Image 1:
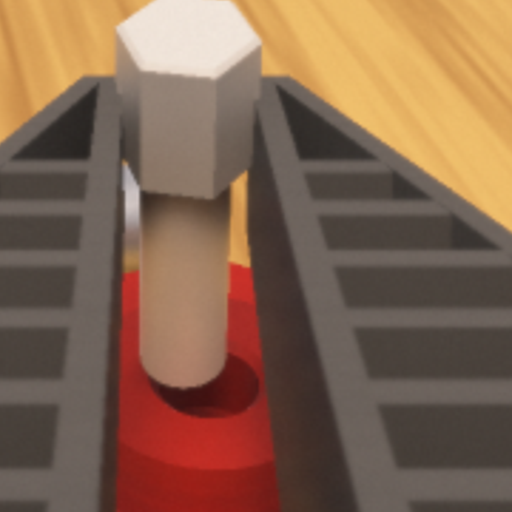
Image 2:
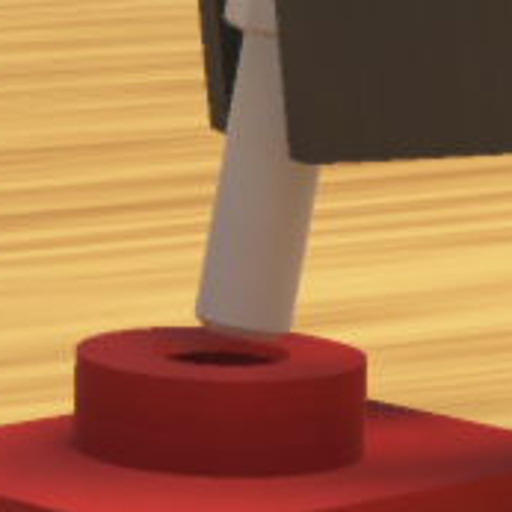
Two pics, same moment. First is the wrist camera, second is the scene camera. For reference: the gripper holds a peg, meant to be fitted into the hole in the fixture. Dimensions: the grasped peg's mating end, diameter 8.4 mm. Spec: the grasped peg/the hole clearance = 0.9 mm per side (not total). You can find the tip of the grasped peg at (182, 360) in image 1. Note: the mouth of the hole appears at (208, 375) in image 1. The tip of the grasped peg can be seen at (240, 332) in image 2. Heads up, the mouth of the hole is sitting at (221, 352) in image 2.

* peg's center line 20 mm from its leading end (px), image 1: (185, 205)
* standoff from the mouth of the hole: 2.2 mm
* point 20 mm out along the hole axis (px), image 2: (229, 121)
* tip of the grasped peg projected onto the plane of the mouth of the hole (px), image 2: (239, 358)

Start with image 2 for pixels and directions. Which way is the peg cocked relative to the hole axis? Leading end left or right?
left

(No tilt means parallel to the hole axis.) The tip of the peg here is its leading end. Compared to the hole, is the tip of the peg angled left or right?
Left.
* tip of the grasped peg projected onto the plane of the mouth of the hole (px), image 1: (182, 378)

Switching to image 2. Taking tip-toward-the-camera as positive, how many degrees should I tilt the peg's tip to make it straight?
-3 degrees

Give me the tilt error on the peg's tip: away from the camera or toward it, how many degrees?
Toward the camera, 3°

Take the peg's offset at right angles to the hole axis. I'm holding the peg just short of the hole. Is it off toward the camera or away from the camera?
It's off toward the camera.
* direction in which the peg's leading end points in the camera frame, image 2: [-0.17, 0.98, 0.12]

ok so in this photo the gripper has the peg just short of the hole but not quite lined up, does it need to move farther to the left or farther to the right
farther to the left

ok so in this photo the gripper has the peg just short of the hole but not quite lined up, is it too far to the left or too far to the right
too far to the right
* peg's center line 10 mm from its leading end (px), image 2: (261, 217)

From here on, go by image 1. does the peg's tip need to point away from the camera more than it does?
no
